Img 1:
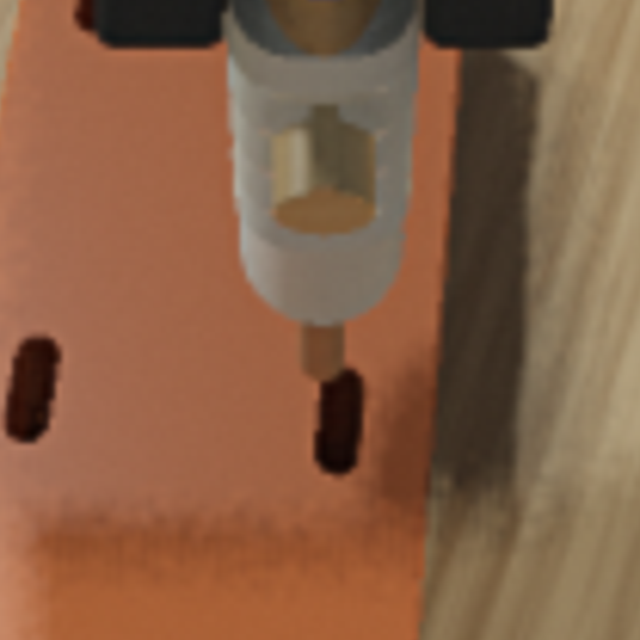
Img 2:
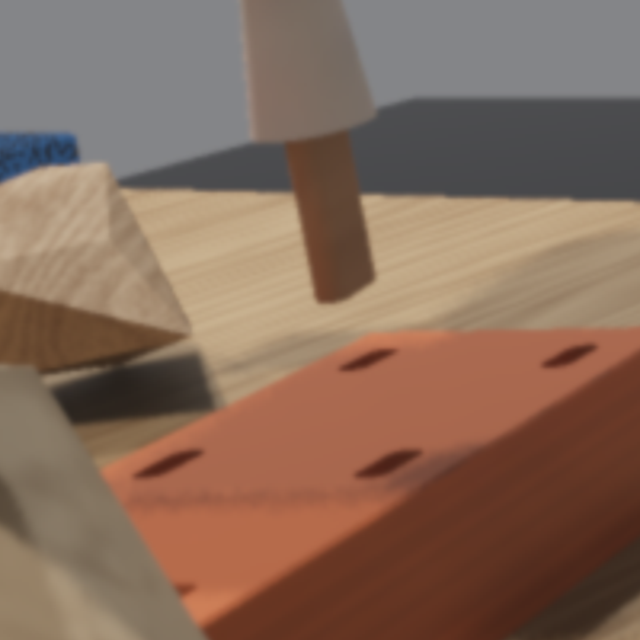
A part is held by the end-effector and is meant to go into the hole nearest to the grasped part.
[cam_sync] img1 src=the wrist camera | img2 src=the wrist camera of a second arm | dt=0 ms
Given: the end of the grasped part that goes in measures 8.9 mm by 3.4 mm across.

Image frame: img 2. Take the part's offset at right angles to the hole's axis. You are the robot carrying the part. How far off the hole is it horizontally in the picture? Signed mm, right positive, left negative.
-1.5 mm

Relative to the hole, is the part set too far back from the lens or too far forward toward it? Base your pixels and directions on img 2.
Too far back from the lens, 1.3 mm.

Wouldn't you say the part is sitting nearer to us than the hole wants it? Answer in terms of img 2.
No

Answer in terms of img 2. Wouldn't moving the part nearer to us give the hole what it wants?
Yes

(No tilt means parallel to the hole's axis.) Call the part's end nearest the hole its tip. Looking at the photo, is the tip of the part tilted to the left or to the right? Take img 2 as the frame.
To the right.

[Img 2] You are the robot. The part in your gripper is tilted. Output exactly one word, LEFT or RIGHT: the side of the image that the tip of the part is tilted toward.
RIGHT
